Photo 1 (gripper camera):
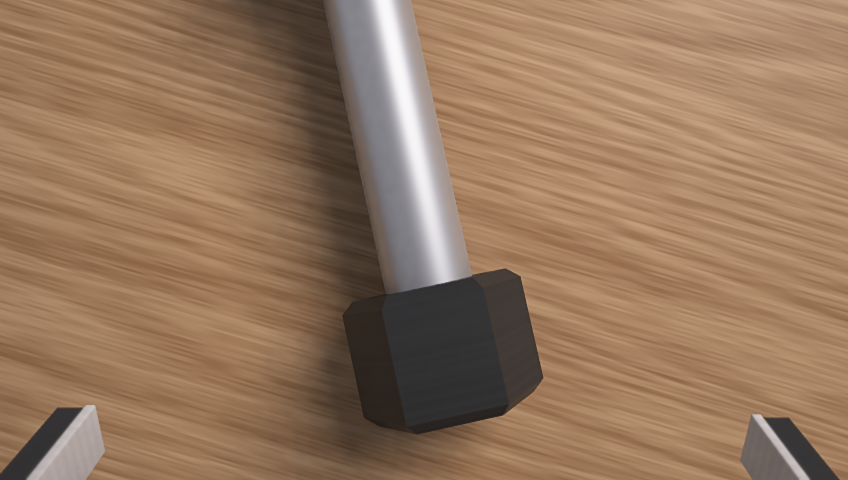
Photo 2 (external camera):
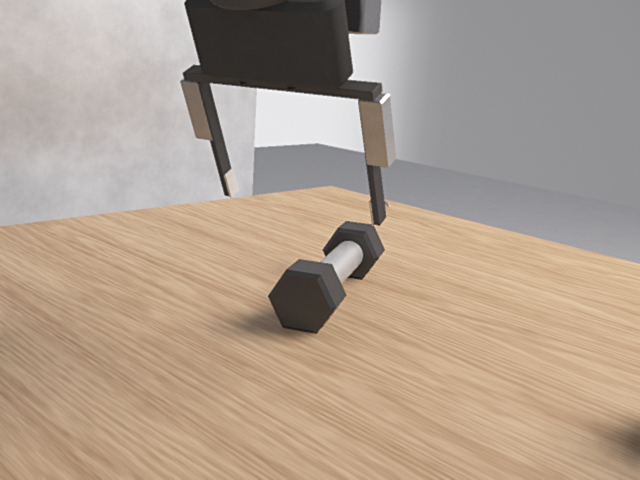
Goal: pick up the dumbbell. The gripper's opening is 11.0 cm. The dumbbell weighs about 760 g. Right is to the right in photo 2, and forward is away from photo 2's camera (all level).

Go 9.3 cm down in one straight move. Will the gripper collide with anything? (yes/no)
yes
